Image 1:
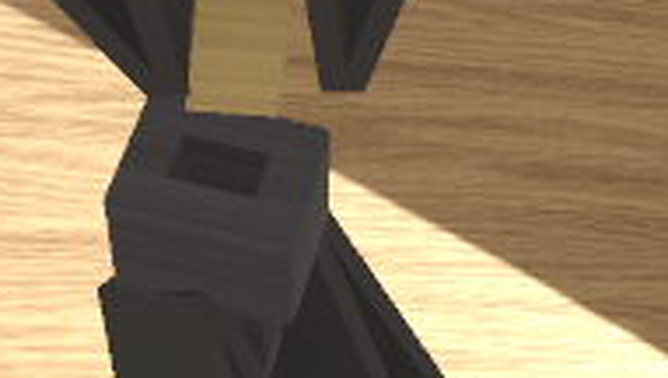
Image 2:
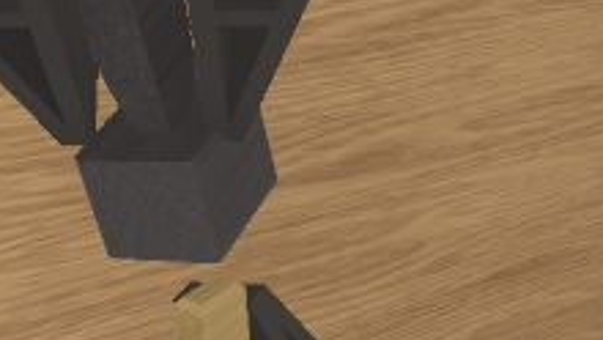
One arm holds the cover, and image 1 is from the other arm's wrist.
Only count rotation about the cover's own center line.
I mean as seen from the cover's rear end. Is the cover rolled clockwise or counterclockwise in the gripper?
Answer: clockwise

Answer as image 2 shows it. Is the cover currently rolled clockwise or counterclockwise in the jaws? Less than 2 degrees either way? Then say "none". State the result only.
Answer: clockwise
